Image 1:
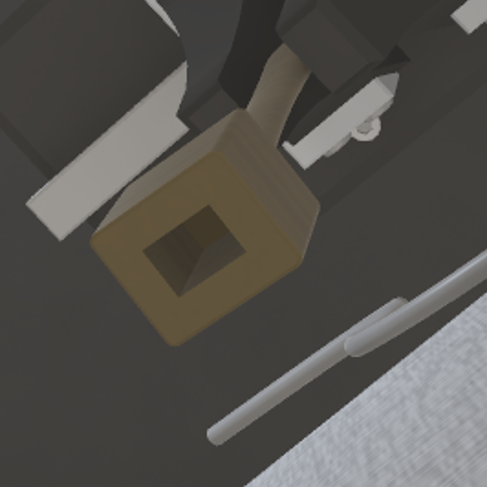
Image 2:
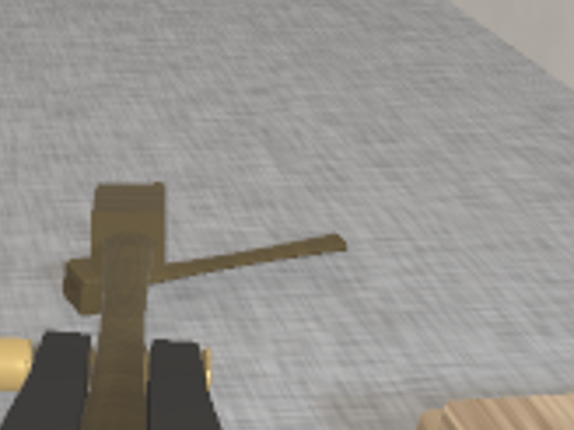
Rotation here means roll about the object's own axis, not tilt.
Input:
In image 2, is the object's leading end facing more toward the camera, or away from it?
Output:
Away
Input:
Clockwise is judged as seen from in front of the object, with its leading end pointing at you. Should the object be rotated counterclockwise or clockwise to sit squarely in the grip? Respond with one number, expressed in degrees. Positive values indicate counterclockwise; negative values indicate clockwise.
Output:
5
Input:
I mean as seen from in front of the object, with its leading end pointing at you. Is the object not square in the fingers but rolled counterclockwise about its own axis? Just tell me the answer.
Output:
No
